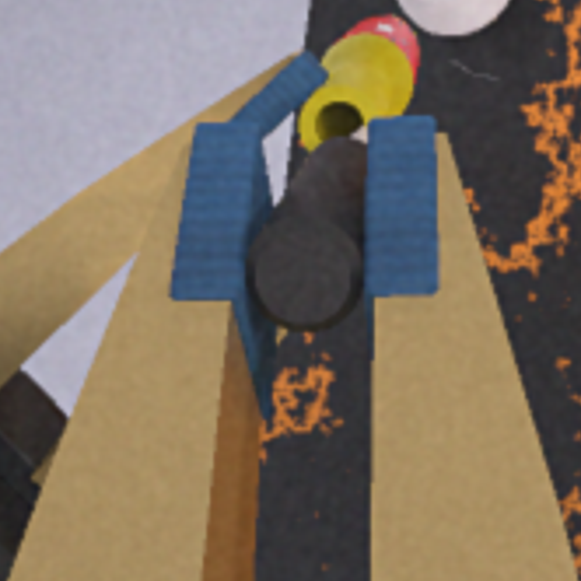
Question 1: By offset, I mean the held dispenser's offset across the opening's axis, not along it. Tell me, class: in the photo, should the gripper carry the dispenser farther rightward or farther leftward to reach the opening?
It should carry it farther leftward.
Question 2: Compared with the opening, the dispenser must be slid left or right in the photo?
Left
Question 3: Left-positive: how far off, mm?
-3.4 mm
